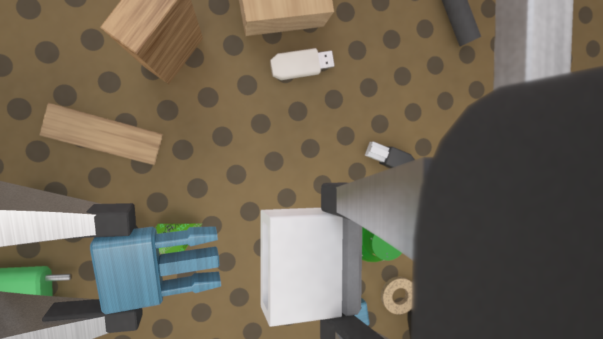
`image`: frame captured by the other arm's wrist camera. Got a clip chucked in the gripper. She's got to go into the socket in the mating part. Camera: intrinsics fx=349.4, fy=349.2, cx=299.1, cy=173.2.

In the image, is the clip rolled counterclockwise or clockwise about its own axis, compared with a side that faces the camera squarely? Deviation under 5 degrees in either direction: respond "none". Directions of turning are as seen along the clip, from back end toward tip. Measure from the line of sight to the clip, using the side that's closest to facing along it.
clockwise

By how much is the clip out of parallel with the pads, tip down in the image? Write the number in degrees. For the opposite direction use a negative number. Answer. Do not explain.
-3.3

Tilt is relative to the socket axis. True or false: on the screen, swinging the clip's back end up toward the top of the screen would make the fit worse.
False

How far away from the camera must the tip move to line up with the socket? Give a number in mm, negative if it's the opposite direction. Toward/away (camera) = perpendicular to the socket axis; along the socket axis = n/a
-32.6

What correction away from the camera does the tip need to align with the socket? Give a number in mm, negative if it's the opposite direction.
-32.6

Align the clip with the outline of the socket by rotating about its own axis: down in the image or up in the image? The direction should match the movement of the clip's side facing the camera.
up

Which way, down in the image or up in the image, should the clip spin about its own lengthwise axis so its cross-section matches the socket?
up

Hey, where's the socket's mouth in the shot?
[265, 265]

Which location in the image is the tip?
[218, 256]

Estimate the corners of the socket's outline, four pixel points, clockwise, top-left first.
[262, 220], [268, 226], [268, 312], [262, 300]

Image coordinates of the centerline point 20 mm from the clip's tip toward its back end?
[163, 264]

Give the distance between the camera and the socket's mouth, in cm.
11.3 cm

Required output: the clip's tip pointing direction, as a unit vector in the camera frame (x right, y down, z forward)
[0.95, -0.08, 0.29]

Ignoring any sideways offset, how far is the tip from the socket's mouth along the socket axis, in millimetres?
12.3 mm

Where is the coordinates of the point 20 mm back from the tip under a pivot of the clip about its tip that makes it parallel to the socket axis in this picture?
[163, 260]

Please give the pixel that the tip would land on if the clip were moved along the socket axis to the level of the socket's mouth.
[249, 254]

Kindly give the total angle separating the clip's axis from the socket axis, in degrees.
4.4
